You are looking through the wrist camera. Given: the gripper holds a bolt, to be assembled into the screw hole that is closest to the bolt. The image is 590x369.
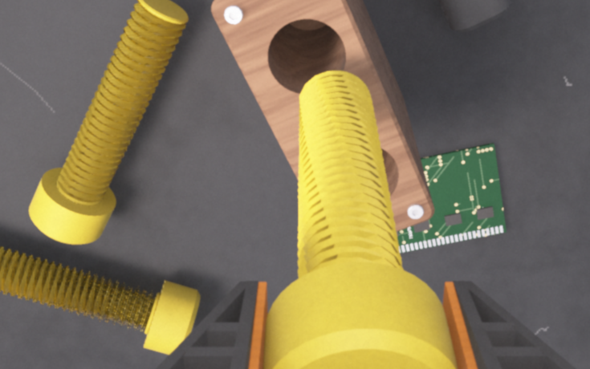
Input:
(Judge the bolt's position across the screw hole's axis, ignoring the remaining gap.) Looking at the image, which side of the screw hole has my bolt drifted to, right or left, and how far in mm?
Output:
Right, 7 mm

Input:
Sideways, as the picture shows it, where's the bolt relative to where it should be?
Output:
Too far right

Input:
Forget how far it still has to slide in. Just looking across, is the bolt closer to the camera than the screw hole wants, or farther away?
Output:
farther away

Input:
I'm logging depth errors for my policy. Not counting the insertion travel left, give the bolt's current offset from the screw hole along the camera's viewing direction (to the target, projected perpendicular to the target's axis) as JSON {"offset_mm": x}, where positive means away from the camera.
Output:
{"offset_mm": 10}

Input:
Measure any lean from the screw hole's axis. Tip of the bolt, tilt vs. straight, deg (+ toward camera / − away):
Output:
5°

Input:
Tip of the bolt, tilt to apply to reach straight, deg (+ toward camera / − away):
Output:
-5°

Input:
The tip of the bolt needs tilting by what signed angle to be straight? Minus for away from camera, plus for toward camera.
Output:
-5°
